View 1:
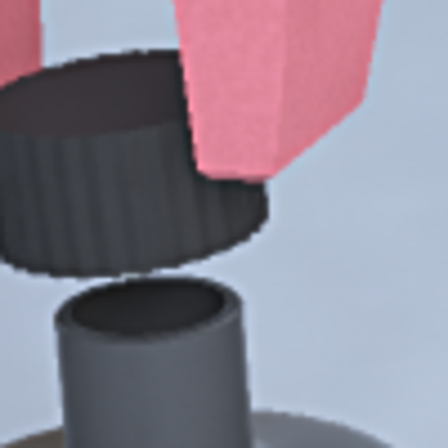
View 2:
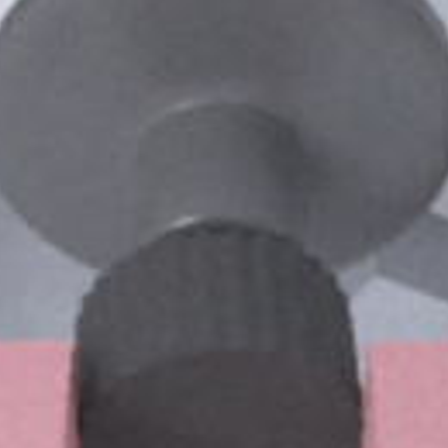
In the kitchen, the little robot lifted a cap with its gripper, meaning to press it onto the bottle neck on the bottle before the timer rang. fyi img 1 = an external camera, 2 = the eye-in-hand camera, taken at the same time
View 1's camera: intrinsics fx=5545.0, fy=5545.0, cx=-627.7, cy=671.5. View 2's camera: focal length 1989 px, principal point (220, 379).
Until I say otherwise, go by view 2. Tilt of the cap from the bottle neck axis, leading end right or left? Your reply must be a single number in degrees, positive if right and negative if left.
-3
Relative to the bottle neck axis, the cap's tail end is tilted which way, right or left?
right
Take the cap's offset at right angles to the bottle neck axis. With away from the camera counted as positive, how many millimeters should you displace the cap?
3 mm
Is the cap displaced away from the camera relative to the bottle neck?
No
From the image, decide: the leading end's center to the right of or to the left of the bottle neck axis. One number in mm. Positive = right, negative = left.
-1
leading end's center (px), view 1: (132, 231)
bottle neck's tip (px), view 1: (148, 307)
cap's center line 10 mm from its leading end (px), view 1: (116, 117)
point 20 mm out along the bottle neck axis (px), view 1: (129, 81)
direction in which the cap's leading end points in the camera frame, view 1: [0.18, 0.91, 0.37]
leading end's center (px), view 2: (213, 327)
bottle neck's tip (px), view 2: (220, 281)
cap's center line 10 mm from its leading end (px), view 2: (220, 422)
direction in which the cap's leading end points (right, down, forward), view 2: [-0.06, -0.76, 0.65]
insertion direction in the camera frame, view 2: [0.00, -0.76, 0.64]
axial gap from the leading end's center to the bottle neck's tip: 8 mm
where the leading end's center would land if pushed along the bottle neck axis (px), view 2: (213, 258)
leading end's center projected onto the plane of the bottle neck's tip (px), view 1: (139, 319)
